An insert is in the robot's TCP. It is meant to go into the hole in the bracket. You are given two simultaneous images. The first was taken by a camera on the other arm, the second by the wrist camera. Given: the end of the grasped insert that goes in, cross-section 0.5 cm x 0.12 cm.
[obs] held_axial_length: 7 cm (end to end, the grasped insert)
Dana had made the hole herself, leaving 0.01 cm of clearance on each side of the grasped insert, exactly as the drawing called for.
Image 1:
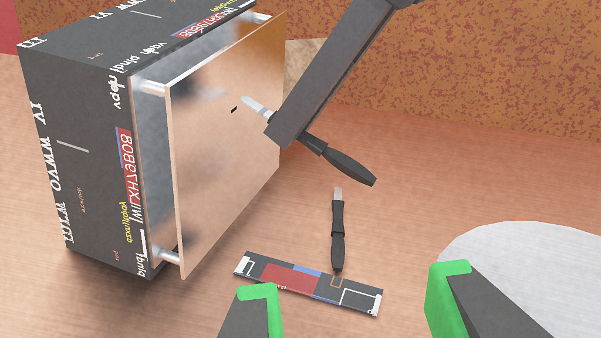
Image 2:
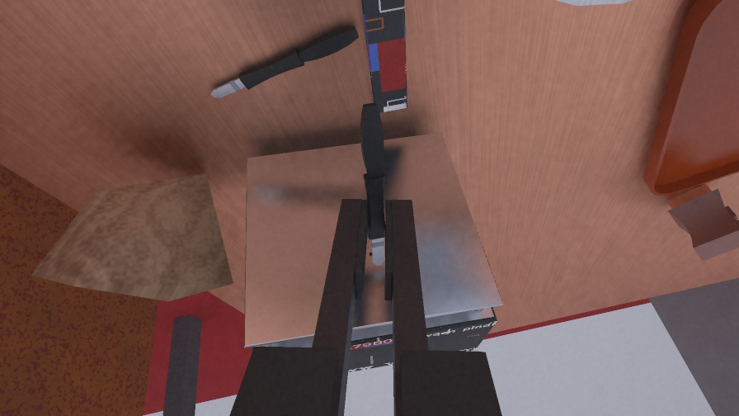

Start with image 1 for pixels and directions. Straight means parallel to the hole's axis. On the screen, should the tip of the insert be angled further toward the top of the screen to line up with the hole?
No

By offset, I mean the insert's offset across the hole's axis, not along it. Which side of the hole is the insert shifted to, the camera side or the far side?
The camera side, 4 mm.

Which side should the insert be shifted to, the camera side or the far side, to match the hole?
The far side, 4 mm.

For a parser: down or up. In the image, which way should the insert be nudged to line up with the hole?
down

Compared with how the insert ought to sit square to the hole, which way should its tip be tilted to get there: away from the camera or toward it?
Away from the camera
